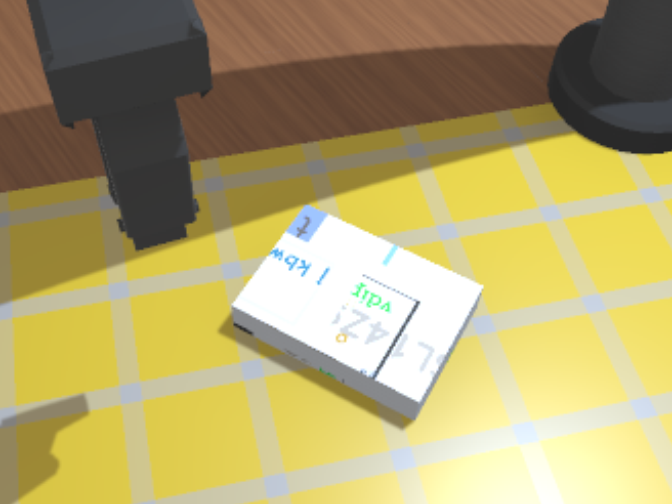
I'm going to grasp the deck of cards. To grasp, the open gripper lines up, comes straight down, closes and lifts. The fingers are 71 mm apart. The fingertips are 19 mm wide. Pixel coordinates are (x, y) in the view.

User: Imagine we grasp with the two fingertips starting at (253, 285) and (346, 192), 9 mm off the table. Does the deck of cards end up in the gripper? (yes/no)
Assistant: no
